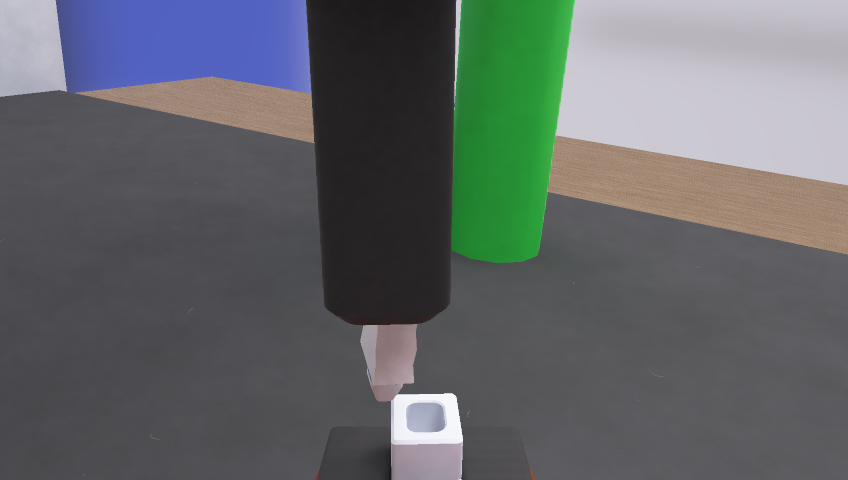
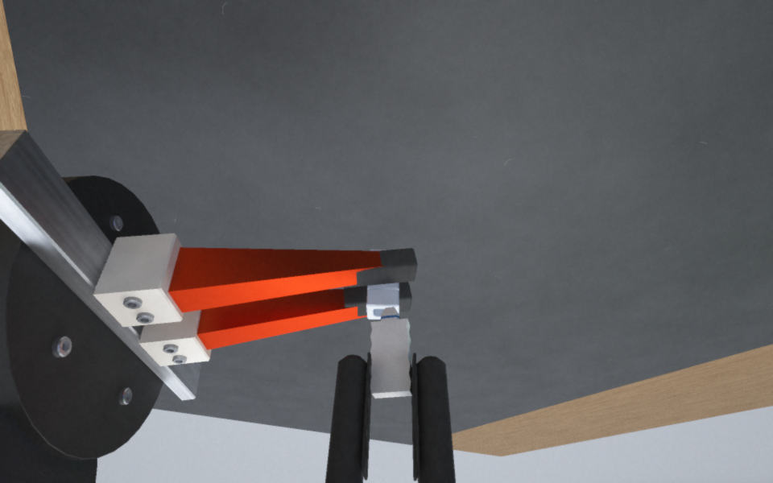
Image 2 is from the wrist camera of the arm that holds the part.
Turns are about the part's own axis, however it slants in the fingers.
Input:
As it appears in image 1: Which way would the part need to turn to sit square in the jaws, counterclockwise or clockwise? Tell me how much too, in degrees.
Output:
Clockwise, 10°
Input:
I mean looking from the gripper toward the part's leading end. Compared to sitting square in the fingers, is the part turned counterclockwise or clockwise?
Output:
Counterclockwise
